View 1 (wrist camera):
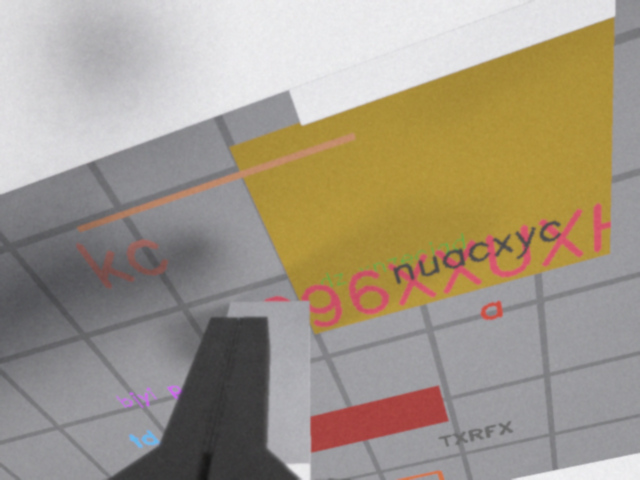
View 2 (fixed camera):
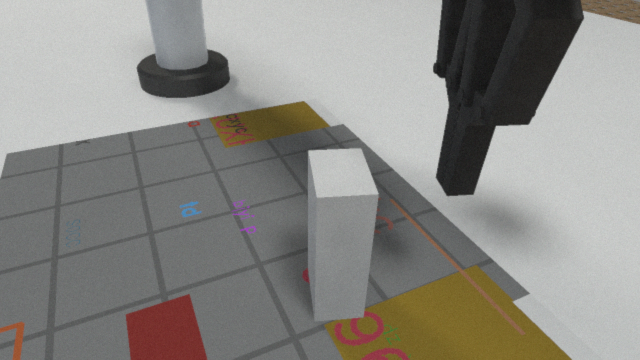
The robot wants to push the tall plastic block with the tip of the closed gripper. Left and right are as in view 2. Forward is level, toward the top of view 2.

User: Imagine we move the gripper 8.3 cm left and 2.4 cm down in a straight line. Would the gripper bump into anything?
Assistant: Yes
